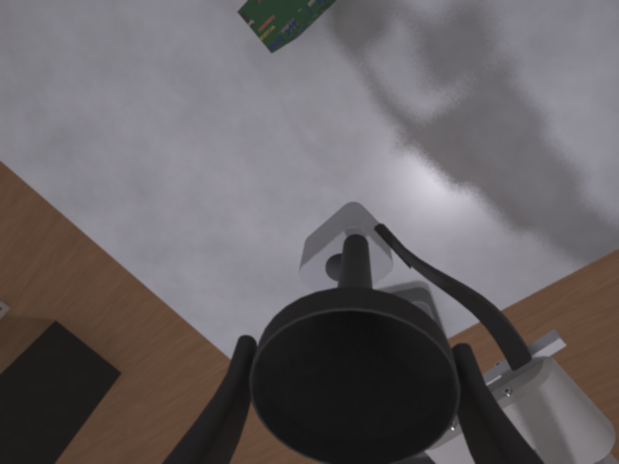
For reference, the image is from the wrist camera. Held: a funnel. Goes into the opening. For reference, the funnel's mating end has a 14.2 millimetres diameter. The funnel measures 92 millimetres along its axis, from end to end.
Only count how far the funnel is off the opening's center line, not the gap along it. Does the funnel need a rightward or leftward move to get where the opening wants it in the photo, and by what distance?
Leftward, 6.7 mm
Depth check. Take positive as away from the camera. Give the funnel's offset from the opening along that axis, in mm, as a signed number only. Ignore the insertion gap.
-15.3
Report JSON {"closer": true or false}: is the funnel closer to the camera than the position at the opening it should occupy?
{"closer": true}
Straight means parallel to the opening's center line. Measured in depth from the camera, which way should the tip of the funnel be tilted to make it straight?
Away from the camera
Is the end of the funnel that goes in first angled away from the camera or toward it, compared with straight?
toward
